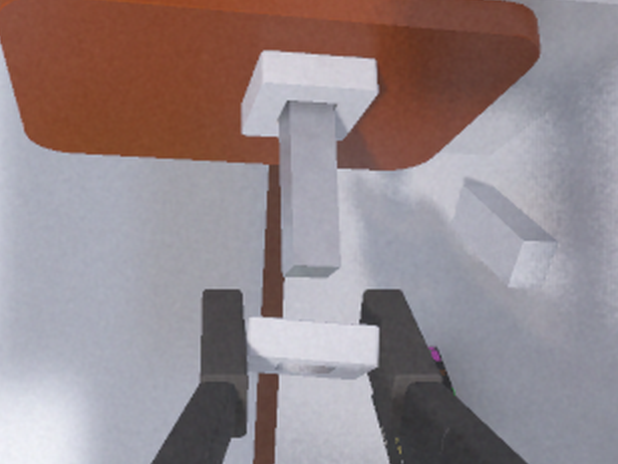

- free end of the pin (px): (311, 271)
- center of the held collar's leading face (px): (306, 332)
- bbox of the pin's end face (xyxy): [282, 265, 341, 278]
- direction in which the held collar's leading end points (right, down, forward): [0.08, -0.97, 0.24]
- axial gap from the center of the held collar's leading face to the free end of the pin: 14 mm
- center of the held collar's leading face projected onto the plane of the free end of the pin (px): (304, 270)
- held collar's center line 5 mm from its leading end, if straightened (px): (306, 355)
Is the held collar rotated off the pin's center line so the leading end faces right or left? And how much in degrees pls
4.4 degrees right
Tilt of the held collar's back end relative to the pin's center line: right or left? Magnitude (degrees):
4.4 degrees left
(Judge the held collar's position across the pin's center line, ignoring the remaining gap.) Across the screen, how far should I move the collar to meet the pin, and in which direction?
1 mm to the right
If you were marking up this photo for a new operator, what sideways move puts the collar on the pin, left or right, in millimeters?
Right, 1 mm
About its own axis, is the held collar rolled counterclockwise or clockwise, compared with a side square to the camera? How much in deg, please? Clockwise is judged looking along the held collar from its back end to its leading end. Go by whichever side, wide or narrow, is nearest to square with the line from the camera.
6.8 degrees clockwise
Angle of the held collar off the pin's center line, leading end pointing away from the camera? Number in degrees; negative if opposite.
+1.4
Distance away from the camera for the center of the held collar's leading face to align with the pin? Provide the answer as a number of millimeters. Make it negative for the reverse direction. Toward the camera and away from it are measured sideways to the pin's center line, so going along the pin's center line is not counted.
+1
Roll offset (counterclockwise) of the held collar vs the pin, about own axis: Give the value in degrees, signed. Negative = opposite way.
+8.1
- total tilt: 4.6 degrees
